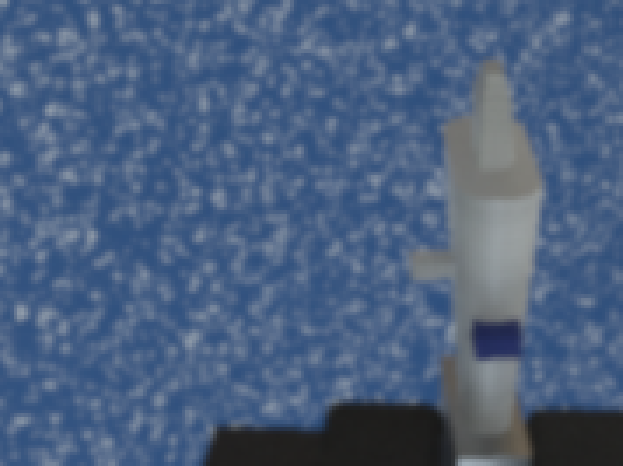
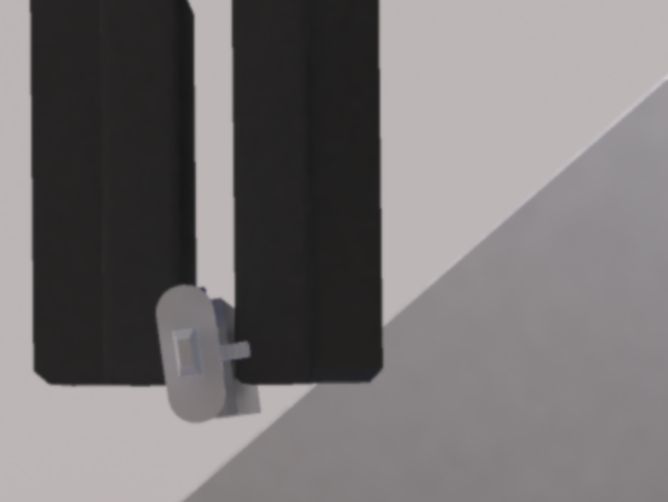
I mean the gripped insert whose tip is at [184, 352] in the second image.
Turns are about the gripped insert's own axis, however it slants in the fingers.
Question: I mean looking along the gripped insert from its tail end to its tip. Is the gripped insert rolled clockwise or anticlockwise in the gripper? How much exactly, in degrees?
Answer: 7° clockwise
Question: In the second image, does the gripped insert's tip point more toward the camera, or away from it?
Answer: toward
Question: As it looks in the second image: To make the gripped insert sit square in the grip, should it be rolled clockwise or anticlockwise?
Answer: clockwise
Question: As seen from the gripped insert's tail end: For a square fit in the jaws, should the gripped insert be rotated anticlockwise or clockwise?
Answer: anticlockwise
